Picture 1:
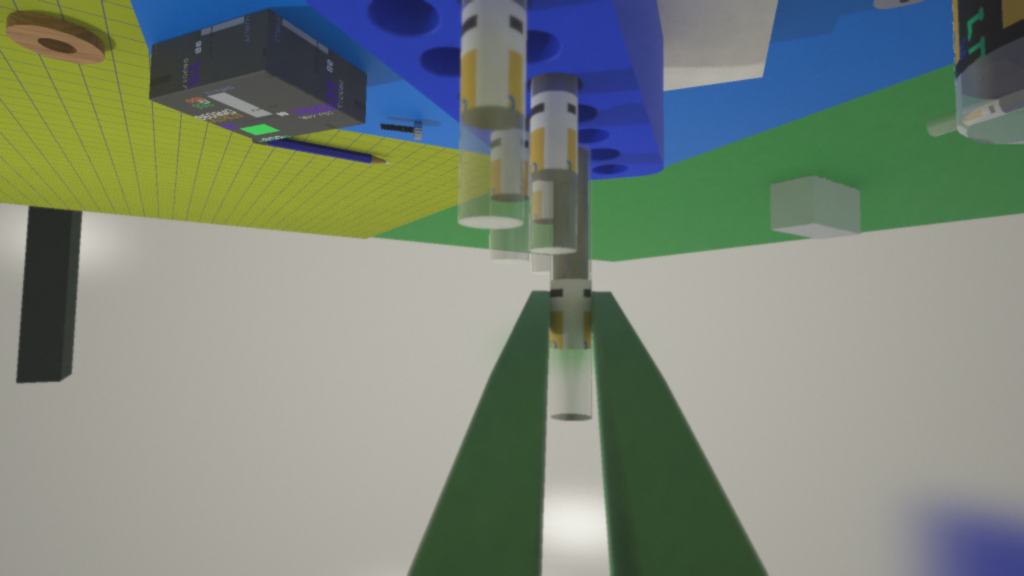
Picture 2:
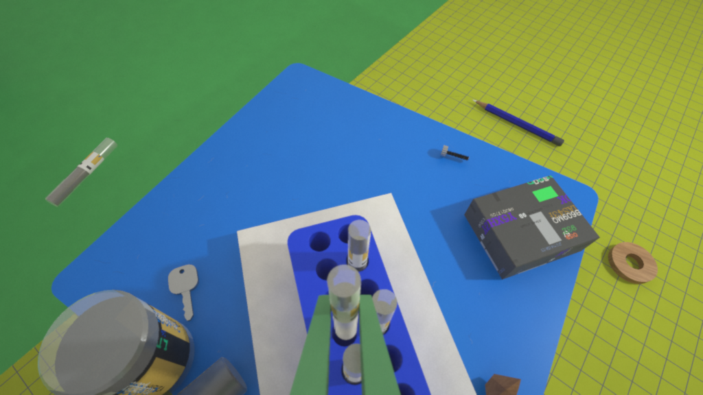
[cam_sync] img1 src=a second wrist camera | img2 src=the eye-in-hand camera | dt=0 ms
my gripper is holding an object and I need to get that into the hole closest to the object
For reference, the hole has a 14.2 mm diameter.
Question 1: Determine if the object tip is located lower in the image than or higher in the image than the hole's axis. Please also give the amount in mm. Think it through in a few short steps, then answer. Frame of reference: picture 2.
Tip at [345, 328], hole at [344, 333]
Gap along the axis ≈ 10.0 mm
Pushed straight in, it lands at [345, 332]
Its miss has a component of 0.8 px up in the image
Scale that way ≈ 1.85 px/mm
Offset = 0.8 / 1.85 = 0.4 mm
Answer: 0.4 mm higher
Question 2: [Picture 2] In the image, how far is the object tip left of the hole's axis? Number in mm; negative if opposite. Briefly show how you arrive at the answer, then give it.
Tip at [345, 328], hole at [344, 333]
Gap along the axis ≈ 10.0 mm
Pushed straight in, it lands at [345, 332]
Its miss has a component of 1.4 px right
Scale that way ≈ 1.77 px/mm
Offset = 1.4 / 1.77 = 0.8 mm
Answer: -0.8
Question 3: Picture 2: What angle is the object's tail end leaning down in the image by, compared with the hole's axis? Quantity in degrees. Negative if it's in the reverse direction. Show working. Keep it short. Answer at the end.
Tip at [345, 328]
50 mm back along its center line: [344, 302]
If it were straight, that would be at [345, 302]
The difference has a component of 0.1 px down in the image
At about 2.37 px/mm, that's 0.1 / 2.37 = 0.0 mm
Its tail end leans asin(0.0 / 50) = 0° that way
Answer: 0
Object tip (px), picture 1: [570, 148]
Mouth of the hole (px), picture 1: [573, 114]
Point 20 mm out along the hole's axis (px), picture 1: [573, 181]
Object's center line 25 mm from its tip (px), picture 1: [570, 232]
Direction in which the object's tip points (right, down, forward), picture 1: [0.00, -1.00, 0.06]
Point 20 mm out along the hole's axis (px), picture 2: [344, 325]
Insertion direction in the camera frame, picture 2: [-0.01, 0.53, 0.85]
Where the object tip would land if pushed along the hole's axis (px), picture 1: [570, 115]
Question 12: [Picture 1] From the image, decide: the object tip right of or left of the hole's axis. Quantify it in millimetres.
0.8 mm left
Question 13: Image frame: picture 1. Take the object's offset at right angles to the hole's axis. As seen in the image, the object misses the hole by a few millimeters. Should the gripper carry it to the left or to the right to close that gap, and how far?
To the right, 0.8 mm
